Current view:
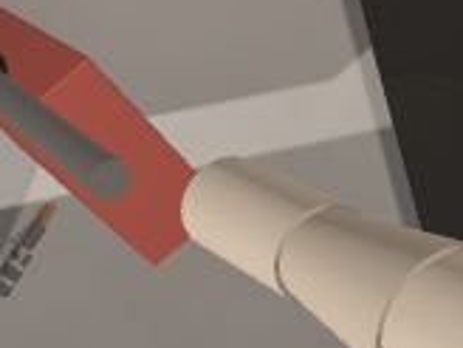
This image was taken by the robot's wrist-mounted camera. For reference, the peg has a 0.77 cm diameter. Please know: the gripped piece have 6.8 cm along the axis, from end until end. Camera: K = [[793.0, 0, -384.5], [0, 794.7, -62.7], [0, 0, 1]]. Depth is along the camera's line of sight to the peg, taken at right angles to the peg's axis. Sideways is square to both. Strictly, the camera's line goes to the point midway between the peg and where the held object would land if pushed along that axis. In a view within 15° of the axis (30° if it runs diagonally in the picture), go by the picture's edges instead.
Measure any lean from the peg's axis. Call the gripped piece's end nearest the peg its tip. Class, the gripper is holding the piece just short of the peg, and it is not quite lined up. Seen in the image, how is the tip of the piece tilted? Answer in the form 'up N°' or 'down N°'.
down 6°
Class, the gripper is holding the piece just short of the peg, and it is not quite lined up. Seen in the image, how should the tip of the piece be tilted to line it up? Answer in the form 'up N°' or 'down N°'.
up 6°
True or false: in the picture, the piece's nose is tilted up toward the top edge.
False
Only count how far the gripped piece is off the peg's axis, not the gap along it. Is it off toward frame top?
Yes
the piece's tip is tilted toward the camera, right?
yes
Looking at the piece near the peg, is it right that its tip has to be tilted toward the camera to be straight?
No
